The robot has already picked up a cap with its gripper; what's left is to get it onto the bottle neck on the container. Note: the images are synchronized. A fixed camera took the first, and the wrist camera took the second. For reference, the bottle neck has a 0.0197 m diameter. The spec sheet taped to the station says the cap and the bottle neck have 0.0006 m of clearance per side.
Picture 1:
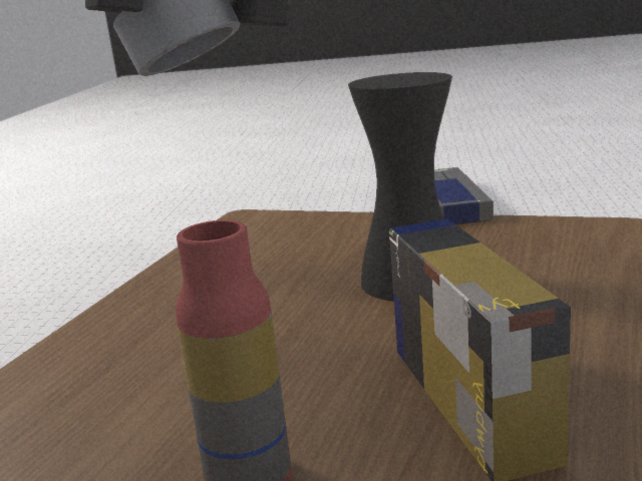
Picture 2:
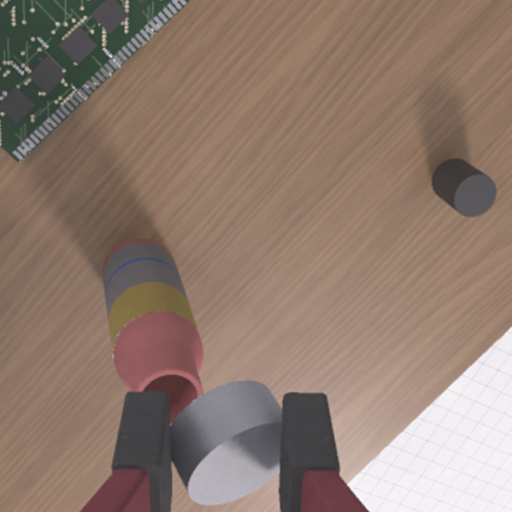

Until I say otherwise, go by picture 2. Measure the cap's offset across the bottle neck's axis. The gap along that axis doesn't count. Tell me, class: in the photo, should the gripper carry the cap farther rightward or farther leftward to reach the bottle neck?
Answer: It should carry it farther leftward.
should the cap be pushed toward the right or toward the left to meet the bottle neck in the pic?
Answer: toward the left
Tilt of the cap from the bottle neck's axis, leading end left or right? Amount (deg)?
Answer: 12° left
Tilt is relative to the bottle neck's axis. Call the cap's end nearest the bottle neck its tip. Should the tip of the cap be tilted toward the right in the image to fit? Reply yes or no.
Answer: yes
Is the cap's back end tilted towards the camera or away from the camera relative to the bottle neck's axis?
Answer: Away
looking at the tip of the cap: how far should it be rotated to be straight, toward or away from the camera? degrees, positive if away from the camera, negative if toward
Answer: +21°
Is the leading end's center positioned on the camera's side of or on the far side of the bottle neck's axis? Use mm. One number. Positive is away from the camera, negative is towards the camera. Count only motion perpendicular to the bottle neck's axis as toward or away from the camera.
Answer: -26.7
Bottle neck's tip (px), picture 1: (211, 230)
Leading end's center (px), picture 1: (190, 50)
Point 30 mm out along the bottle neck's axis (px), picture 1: (195, 124)
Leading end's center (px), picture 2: (219, 421)
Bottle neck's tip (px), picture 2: (169, 399)
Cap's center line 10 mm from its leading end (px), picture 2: (241, 459)
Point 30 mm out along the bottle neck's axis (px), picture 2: (185, 468)
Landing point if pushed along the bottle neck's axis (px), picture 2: (183, 307)
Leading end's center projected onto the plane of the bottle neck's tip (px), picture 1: (222, 265)
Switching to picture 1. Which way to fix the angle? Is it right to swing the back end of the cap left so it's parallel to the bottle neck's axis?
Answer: No
